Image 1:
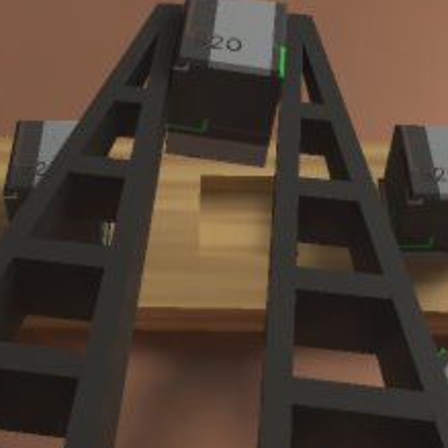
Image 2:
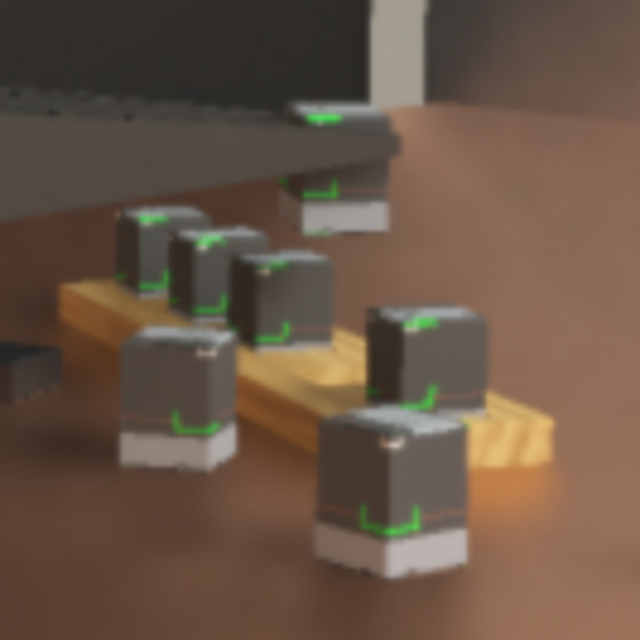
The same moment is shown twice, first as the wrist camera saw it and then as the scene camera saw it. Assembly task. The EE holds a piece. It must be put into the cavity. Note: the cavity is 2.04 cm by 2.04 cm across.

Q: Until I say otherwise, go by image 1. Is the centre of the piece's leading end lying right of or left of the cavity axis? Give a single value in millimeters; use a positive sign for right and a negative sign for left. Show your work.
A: Bottom at (218, 125), cavity at (247, 214)
Gap along the axis ≈ 31.0 mm
Pushed straight in, it lands at (215, 220)
Its miss has a component of 31.6 px left
Scale that way ≈ 4.7 px/mm
Offset = 31.6 / 4.7 = 6.7 mm
Answer: -6.7

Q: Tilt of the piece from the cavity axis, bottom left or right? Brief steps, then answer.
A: Bottom at (218, 125)
20 mm back along its center line: (230, 51)
If it were straight, that would be at (221, 51)
The difference has a component of 8.6 px right
At about 5.66 px/mm, that's 8.6 / 5.66 = 1.5 mm
Its rear end leans asin(1.5 / 20) = 4° that way, so its bottom points left
Answer: Left

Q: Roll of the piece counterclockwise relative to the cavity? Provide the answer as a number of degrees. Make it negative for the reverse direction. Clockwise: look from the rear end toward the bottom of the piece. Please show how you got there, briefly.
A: Across its bottom, its midline runs from (175, 119) to (262, 131)
Matched to the cavity, that would run from (175, 122) to (262, 128)
So it's rolled about 6° clockwise
Answer: -6
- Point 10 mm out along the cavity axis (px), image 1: (249, 186)
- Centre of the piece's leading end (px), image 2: (331, 226)
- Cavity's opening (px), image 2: (348, 373)
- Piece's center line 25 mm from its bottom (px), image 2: (337, 111)
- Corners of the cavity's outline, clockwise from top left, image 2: (285, 368), (372, 363), (411, 379), (322, 385)
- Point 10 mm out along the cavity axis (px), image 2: (349, 328)
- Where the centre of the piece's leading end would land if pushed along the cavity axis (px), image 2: (328, 368)
